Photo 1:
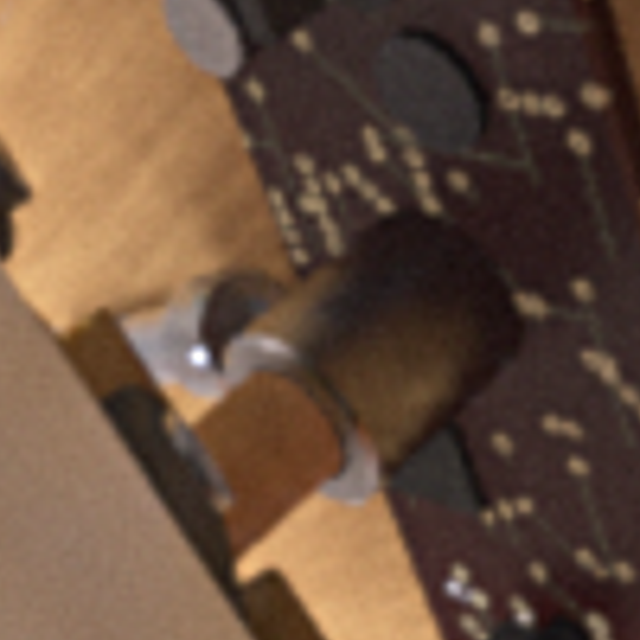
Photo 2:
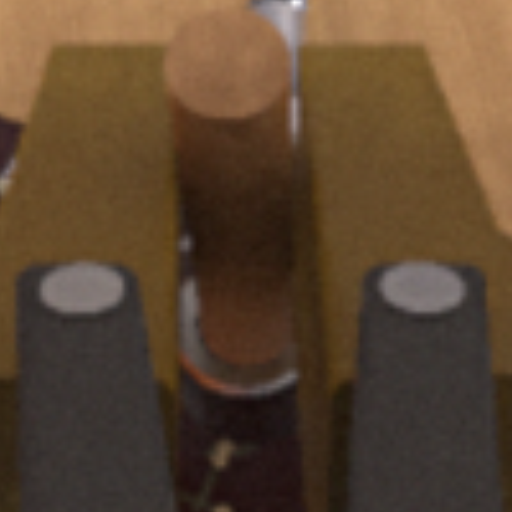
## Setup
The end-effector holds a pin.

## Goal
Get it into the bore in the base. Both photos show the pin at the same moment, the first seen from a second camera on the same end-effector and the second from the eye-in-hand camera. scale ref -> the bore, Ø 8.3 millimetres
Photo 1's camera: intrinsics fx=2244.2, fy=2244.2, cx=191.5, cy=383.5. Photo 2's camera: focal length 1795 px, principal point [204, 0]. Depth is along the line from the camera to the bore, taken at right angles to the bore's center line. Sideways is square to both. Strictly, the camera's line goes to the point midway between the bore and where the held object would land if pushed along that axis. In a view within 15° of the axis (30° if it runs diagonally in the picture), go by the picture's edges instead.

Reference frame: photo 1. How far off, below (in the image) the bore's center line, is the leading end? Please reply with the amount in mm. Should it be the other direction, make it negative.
-0.2
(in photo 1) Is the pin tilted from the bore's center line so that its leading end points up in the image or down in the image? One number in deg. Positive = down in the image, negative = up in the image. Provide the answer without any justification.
0
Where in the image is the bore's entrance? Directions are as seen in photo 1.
[295, 424]
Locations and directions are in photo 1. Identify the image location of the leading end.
[292, 423]
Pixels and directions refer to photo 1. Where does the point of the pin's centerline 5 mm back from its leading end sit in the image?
[234, 474]
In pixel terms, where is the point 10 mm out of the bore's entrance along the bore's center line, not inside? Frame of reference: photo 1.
[179, 527]
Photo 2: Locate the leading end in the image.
[247, 319]
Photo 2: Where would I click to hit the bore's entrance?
[245, 320]
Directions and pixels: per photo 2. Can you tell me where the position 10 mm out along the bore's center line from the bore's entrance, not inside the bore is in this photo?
[242, 273]
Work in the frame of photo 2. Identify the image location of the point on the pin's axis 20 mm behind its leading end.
[239, 218]
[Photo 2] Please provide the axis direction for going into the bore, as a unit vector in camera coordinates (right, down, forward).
[0.05, 0.52, 0.85]
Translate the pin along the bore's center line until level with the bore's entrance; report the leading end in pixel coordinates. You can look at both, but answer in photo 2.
[247, 320]
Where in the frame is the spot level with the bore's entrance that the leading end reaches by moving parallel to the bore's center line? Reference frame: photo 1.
[293, 422]
